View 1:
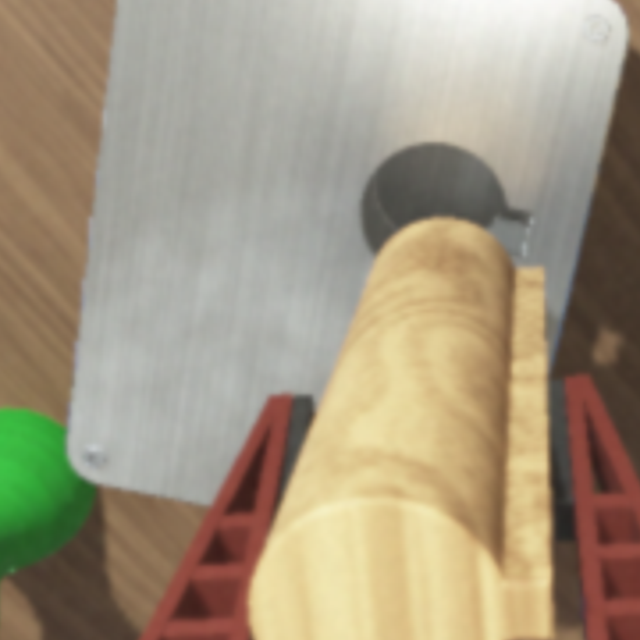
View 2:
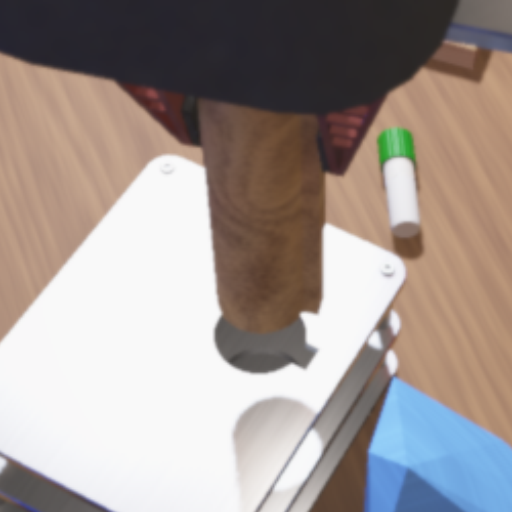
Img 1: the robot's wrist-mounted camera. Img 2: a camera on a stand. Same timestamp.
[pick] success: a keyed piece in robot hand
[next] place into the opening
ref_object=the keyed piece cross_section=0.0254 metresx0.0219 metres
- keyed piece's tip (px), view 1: [444, 291]
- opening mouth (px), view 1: [434, 216]
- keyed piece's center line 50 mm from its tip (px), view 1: [419, 416]
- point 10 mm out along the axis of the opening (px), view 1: [431, 231]
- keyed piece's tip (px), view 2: [262, 295]
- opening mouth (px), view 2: [260, 334]
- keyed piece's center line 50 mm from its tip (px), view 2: [255, 161]
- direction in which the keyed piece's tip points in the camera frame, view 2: [-0.05, 0.61, 0.79]
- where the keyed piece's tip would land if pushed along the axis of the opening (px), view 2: [263, 353]
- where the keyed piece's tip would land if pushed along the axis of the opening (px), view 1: [450, 247]

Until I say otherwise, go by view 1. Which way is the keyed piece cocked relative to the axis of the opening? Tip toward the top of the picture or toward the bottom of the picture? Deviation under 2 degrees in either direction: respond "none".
none

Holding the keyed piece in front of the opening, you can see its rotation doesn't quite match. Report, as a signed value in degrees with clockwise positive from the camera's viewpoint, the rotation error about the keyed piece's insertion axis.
-16 degrees

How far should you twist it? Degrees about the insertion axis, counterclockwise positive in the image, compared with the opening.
-16

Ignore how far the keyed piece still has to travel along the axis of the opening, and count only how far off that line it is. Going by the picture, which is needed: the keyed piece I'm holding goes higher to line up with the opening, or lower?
higher

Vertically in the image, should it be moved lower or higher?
Higher

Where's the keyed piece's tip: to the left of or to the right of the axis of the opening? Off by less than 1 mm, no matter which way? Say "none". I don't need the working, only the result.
right

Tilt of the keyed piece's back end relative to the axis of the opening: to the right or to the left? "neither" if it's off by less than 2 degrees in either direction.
neither

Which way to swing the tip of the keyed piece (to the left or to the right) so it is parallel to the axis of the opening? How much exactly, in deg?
left, 1 degree

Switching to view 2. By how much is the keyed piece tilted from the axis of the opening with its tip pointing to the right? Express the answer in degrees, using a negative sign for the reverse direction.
1

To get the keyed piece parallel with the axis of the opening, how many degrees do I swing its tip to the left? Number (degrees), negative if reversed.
1
